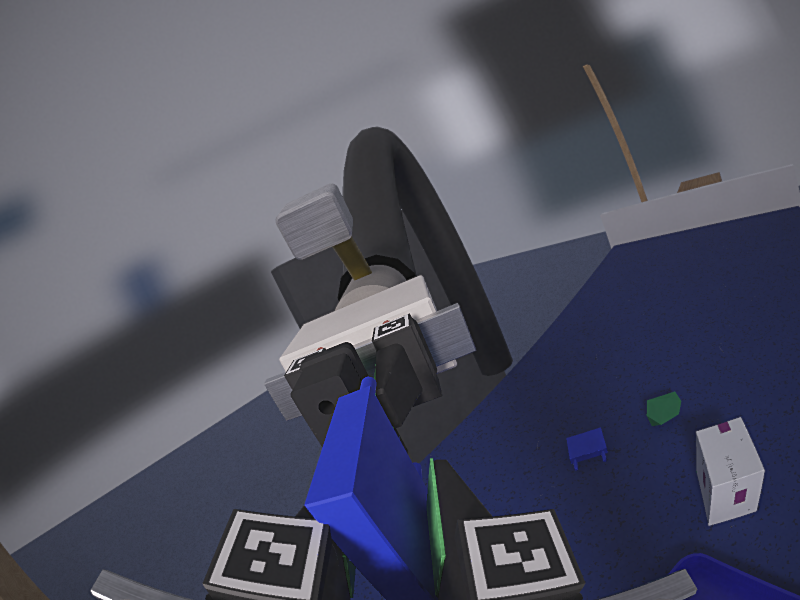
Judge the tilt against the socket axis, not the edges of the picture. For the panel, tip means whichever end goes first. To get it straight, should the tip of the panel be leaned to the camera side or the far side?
Lean it 3° to the camera side.
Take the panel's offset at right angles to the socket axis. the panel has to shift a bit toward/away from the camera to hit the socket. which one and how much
away, 10 mm
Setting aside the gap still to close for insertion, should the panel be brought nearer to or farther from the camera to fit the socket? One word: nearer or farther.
farther
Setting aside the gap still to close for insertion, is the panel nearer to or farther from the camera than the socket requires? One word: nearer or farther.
nearer
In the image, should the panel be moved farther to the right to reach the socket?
No
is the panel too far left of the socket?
no
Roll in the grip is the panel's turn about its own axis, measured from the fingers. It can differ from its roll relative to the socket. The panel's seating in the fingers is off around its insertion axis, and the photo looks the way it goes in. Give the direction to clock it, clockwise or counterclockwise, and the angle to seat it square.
clockwise, 25°
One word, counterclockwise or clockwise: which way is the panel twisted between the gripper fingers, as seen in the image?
counterclockwise
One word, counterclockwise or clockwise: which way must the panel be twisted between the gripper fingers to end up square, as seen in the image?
clockwise
